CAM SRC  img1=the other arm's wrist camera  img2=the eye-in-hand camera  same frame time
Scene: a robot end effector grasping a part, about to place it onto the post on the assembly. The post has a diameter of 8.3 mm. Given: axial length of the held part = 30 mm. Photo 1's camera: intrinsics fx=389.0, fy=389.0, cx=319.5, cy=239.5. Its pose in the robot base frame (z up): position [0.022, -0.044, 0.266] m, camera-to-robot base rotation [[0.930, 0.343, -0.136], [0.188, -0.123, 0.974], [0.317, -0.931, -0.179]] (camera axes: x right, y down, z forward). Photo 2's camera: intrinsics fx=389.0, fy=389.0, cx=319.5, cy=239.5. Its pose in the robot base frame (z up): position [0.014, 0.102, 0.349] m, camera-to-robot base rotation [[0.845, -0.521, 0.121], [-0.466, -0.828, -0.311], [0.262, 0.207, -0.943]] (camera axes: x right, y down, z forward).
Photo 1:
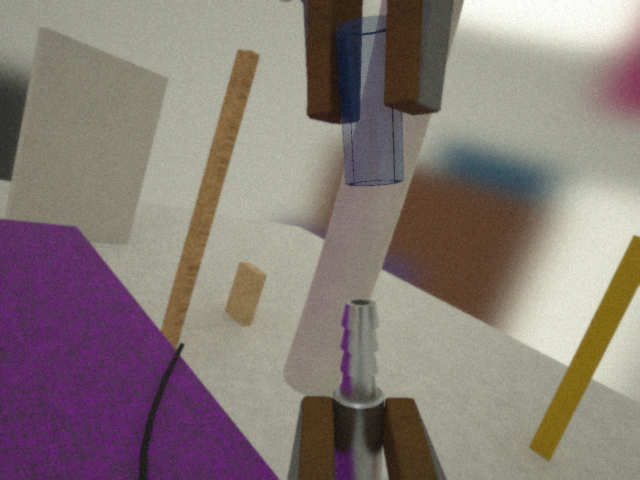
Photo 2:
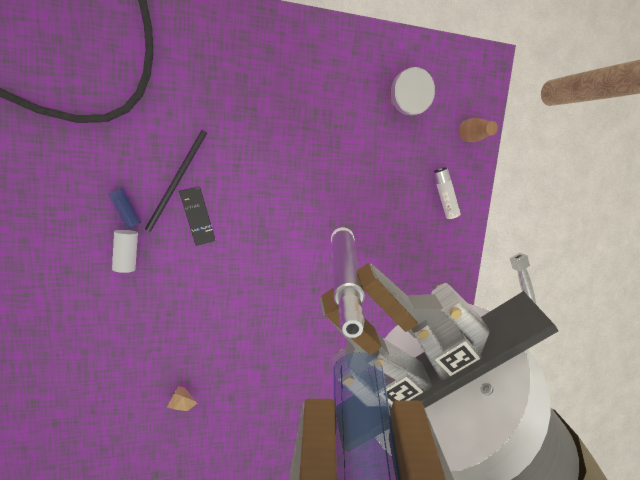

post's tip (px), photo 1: x=360, y=302
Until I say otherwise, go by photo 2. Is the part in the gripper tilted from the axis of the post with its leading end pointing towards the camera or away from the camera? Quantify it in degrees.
8 degrees towards
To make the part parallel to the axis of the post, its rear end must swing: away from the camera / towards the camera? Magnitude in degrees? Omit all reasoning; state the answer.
8 degrees towards
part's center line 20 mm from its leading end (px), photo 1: x=370, y=83
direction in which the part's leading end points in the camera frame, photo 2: [0.02, -0.48, 0.88]
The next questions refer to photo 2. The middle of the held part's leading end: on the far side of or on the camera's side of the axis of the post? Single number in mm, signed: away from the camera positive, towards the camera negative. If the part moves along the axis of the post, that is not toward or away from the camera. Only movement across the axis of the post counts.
-4.9
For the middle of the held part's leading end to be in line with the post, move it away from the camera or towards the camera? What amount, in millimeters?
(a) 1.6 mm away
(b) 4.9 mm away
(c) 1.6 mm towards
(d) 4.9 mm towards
b
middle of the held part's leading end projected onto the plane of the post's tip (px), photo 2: x=351, y=315
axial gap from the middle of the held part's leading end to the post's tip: 25.0 mm
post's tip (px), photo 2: x=352, y=329
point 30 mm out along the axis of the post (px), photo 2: x=360, y=399
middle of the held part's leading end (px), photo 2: x=357, y=369
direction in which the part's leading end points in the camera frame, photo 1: [0.07, 0.97, 0.23]
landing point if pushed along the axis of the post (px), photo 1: x=371, y=297
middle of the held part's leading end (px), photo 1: x=374, y=182
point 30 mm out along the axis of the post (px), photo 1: x=364, y=157
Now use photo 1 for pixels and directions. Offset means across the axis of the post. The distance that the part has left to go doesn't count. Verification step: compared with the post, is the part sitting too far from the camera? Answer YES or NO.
YES
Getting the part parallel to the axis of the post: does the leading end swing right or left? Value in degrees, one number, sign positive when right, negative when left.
-4
